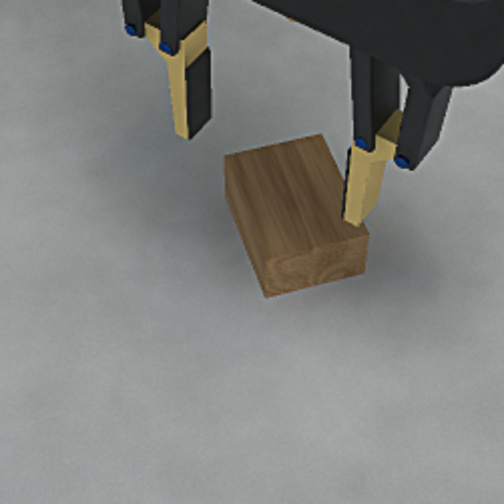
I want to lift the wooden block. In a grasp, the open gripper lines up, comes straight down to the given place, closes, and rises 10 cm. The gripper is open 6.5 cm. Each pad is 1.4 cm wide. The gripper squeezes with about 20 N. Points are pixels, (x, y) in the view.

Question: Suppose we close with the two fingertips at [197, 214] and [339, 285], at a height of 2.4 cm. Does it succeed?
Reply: No.
